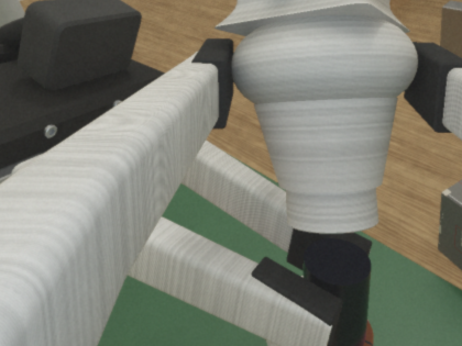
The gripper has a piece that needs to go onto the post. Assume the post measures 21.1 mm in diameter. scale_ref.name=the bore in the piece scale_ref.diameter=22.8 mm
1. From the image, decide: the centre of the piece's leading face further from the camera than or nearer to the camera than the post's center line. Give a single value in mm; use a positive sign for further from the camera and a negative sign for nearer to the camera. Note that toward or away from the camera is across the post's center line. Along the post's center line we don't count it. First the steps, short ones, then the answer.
Leading end at (332, 221), post at (337, 260)
Gap along the axis ≈ 18.3 mm
Pushed straight on, it lands at (329, 276)
Its miss has a component of 17.2 px nearer to the camera
Scale that way ≈ 2.29 px/mm
Offset = 17.2 / 2.29 = 7.5 mm
So: -7.5

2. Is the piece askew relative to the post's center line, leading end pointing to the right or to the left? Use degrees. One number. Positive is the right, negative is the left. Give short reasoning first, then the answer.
Leading end at (332, 221)
50 mm back along its center line: (321, 51)
If it were straight, that would be at (341, 54)
The difference has a component of 22.4 px to the left
At about 3.49 px/mm, that's 22.4 / 3.49 = 6.4 mm
Its back end leans asin(6.4 / 50) = 7° that way, so its leading end points to the right
So: 7

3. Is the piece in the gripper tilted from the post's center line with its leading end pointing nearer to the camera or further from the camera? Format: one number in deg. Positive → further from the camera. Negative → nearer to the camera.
-20

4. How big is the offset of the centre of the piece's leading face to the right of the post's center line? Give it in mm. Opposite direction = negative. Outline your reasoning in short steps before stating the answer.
Leading end at (332, 221), post at (337, 260)
Gap along the axis ≈ 18.3 mm
Pushed straight on, it lands at (329, 276)
Its miss has a component of 6.7 px to the left
Scale that way ≈ 3.33 px/mm
Offset = 6.7 / 3.33 = 2.0 mm
So: -2.0

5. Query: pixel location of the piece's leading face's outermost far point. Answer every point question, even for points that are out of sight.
(335, 211)

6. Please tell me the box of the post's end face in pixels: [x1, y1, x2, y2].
[303, 238, 371, 285]

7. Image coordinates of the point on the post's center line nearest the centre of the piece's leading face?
(340, 207)
